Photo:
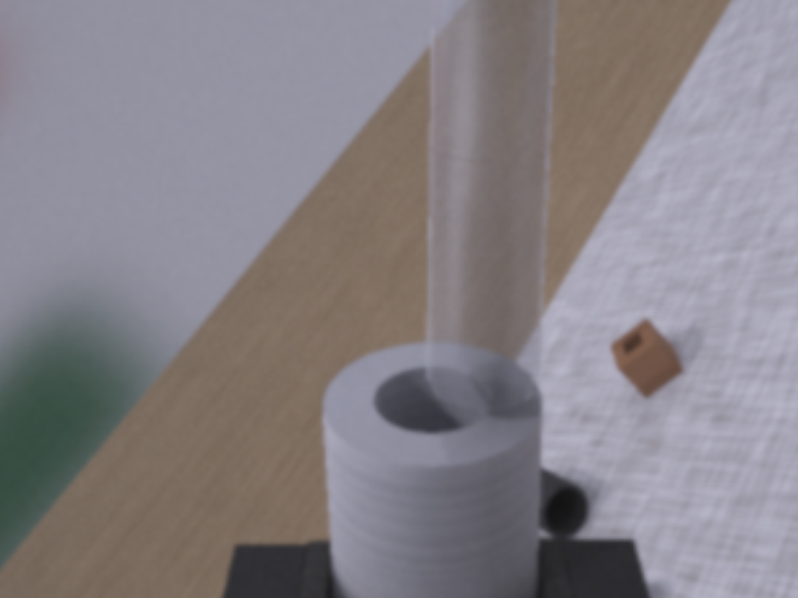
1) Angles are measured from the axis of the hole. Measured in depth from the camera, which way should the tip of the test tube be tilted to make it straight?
Away from the camera
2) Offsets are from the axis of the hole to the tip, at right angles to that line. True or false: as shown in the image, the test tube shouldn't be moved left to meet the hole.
False
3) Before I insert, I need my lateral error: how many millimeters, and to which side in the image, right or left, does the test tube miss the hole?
4.5 mm, right
